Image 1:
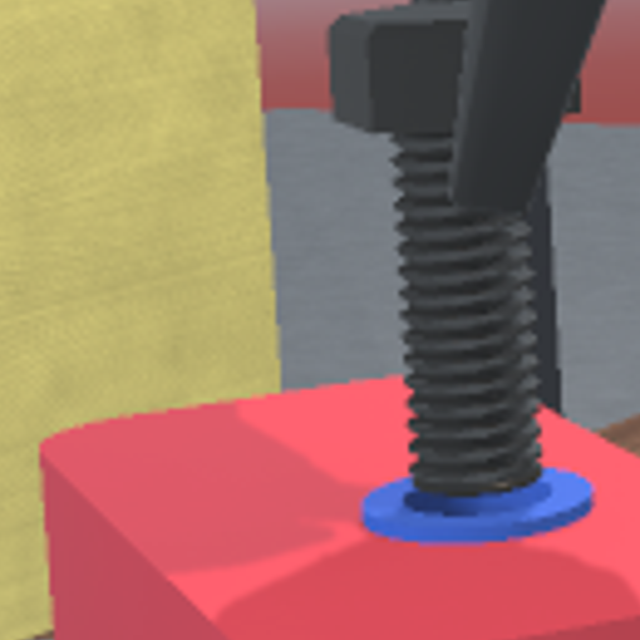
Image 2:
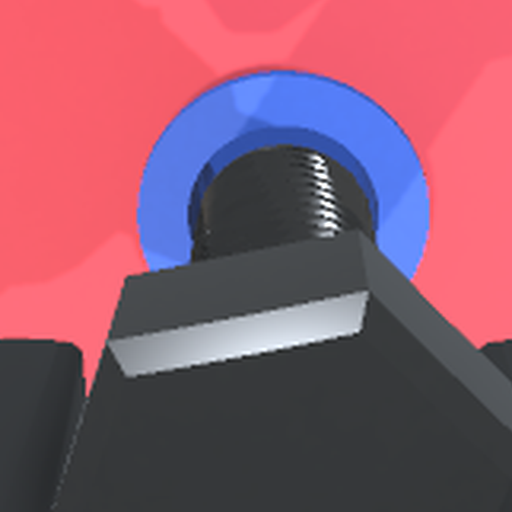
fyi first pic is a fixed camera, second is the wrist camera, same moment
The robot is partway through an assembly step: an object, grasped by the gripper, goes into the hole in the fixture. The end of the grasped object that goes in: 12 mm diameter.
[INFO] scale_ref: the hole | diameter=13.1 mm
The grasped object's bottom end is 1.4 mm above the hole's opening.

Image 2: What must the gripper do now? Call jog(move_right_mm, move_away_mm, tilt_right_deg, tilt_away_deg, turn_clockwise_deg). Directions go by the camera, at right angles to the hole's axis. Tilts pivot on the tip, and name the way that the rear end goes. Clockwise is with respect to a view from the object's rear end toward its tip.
jog(0.0, -0.1, 0, 0, 0)
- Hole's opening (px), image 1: (477, 495)
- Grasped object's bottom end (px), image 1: (477, 479)
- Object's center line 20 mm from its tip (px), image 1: (464, 251)
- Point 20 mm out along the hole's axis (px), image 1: (463, 267)
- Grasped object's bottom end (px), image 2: (284, 224)
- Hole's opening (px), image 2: (283, 217)
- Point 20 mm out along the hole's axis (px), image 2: (284, 326)
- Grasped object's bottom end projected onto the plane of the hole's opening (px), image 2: (284, 218)
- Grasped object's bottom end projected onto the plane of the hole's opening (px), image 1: (478, 494)
